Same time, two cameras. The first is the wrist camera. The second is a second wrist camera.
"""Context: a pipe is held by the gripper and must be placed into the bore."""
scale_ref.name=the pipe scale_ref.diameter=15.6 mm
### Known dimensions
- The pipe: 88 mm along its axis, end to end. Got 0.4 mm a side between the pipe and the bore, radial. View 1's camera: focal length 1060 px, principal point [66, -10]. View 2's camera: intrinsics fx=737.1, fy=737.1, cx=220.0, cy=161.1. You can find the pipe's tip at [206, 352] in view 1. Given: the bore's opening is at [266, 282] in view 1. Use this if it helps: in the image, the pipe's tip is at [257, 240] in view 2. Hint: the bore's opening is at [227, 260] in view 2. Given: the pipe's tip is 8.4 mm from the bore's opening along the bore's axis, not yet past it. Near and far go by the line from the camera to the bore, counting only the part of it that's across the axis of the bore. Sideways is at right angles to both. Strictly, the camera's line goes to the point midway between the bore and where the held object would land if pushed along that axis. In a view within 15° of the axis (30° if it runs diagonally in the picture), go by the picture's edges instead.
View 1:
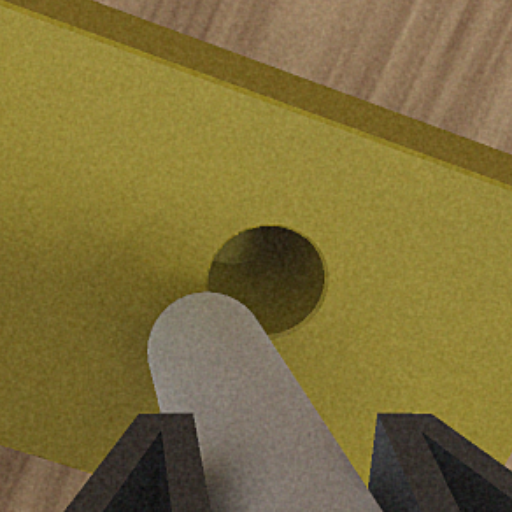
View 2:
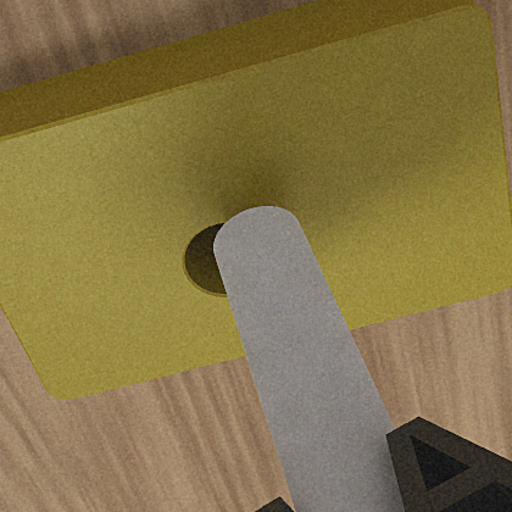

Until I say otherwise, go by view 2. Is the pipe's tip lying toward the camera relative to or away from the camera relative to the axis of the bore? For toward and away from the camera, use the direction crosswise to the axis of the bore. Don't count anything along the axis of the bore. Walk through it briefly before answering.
View 2: tip at [257, 240], bore at [227, 260]
View 1: tip at [206, 352], bore at [266, 282]
Let g be the gap along the axis, d the offset away from view 2's camera, and s the offset to the right in view 2
s ≈ 5.7 mm
In view 2 it looks -2.8 mm out along the axis: 0.59 g + 0.81 d - 0.03 s = -2.8
In view 1 it looks 4.7 mm out along the axis: 0.5 g - 0.5 d - 0.71 s = 4.7
Solving: g = 8.2 mm, d = -9.3 mm
Final answer: toward
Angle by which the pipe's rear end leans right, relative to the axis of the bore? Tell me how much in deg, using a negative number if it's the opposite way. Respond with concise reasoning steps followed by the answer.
Tip at [257, 240]
30 mm back along its center line: [314, 386]
If it were straight, that would be at [279, 365]
The difference has a component of 32.9 px right
At about 7.26 px/mm, that's 32.9 / 7.26 = 4.5 mm
Its rear end leans asin(4.5 / 30) = 9° that way, so its tip points left
Final answer: 9
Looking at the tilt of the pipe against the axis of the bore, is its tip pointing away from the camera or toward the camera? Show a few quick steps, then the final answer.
If it were straight, the pipe would be seen about 35° from end-on
It's seen about 46° from end-on
Its rear end leans 46 - 35 = 11° away from the camera, so its tip points toward the camera
Final answer: toward
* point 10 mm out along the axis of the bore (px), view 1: [284, 319]
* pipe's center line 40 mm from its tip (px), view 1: [264, 482]
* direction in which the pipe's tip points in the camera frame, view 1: [0.00, 0.04, 1.00]
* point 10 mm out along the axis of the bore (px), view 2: [231, 294]
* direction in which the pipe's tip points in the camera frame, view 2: [-0.23, -0.60, 0.77]
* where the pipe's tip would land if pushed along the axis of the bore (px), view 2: [252, 214]
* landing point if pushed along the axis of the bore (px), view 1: [196, 319]
